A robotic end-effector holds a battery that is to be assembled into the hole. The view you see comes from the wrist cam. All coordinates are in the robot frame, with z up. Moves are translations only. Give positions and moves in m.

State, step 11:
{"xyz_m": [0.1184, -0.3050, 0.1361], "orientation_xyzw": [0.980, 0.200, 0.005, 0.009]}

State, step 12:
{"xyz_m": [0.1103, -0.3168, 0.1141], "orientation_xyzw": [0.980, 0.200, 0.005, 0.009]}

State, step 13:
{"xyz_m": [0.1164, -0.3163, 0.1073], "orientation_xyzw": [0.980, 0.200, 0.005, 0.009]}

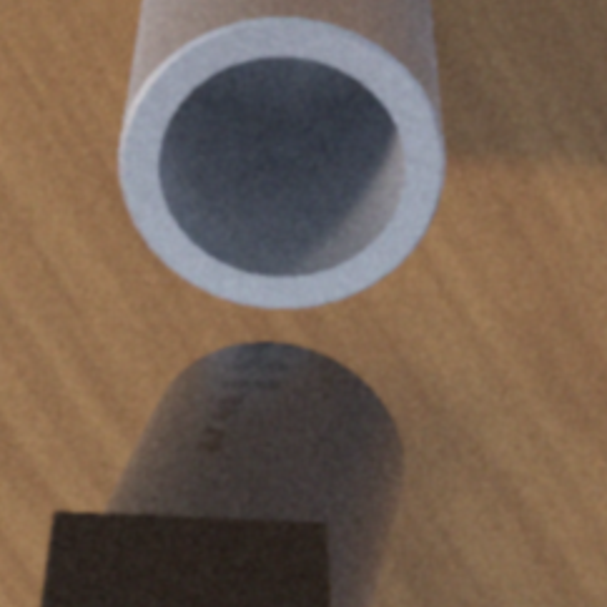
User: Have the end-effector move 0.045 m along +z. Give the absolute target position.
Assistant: [0.1164, -0.3163, 0.1523]
